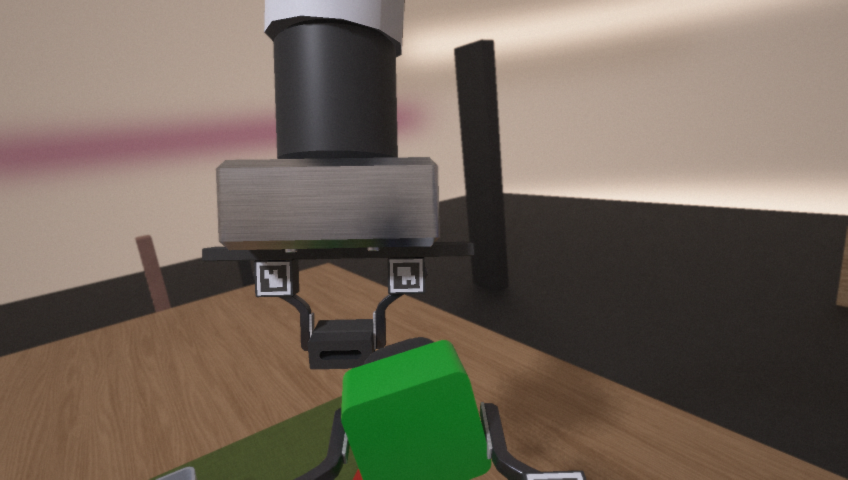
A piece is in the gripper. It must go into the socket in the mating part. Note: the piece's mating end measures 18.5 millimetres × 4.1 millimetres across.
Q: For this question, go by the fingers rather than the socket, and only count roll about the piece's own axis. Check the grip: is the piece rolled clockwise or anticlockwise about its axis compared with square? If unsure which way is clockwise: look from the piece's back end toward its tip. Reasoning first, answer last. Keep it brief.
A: Across its tip, its midline runs from [384, 349] to [412, 340]
Square in the fingers, that would run from [383, 346] to [413, 344]
So it's rolled about 14° anticlockwise
Answer: anticlockwise
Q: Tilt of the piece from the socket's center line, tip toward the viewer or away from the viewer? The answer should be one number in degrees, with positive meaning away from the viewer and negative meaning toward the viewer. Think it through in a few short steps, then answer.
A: Tip at [398, 345]
50 mm back along its center line: [414, 416]
If it were straight, that would be at [393, 420]
The difference has a component of 6.0 px toward the viewer
At about 2.68 px/mm, that's 6.0 / 2.68 = 2.2 mm
Its back end leans asin(2.2 / 50) = 3° that way, so its tip points away from the viewer
Answer: +3
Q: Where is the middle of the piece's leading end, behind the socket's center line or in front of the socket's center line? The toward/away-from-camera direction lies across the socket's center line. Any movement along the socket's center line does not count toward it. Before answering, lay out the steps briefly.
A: Tip at [398, 345], socket at [340, 354]
Gap along the axis ≈ 3.5 mm
Pushed straight in, it lands at [398, 341]
Its miss has a component of 23.2 px toward the viewer
Scale that way ≈ 2.03 px/mm
Offset = 23.2 / 2.03 = 11.4 mm
Answer: in front
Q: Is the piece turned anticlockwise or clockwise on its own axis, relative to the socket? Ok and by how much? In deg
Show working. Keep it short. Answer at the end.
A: Across its tip, its midline runs from [384, 349] to [412, 340]
Matched to the socket, that would run from [383, 346] to [413, 344]
So it's rolled about 14° anticlockwise
Answer: 14 degrees anticlockwise
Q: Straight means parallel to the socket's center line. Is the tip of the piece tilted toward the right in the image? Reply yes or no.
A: no
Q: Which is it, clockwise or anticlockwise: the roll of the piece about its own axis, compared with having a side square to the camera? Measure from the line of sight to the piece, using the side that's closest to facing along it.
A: anticlockwise
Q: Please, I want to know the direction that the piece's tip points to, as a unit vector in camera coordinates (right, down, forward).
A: [-0.16, -0.23, 0.96]
